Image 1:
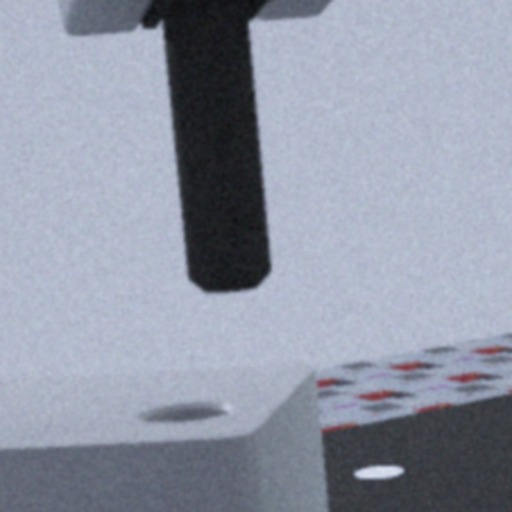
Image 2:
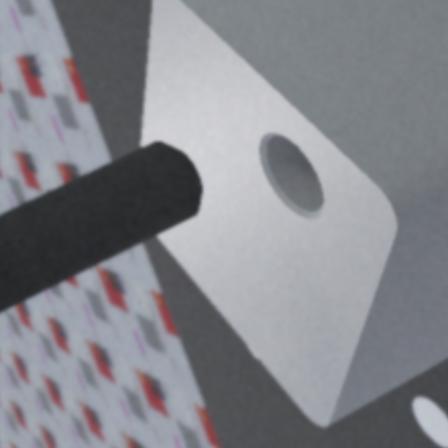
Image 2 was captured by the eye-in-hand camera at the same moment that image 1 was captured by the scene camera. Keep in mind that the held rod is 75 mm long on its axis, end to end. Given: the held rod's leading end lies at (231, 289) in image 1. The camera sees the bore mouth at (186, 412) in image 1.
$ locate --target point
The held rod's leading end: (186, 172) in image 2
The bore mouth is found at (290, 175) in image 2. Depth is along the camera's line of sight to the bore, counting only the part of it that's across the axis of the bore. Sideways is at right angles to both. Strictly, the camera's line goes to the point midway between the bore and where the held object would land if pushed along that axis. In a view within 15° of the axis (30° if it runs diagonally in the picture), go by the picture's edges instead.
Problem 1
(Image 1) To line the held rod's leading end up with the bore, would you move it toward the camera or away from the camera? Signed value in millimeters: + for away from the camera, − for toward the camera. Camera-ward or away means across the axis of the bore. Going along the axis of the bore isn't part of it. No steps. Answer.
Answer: -1.4

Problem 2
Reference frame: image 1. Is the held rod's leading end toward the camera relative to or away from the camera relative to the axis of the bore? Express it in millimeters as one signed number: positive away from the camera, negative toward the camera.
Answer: 1.4

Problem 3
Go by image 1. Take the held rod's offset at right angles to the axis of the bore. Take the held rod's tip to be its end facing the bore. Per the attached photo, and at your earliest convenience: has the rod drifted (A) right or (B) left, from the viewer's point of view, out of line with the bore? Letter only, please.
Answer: A
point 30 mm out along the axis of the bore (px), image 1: (160, 165)
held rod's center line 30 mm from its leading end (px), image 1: (207, 39)
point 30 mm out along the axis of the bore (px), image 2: (90, 274)
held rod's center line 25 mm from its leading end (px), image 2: (9, 258)
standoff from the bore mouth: 14.3 mm
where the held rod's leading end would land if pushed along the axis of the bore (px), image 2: (280, 127)
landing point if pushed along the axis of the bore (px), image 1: (242, 404)
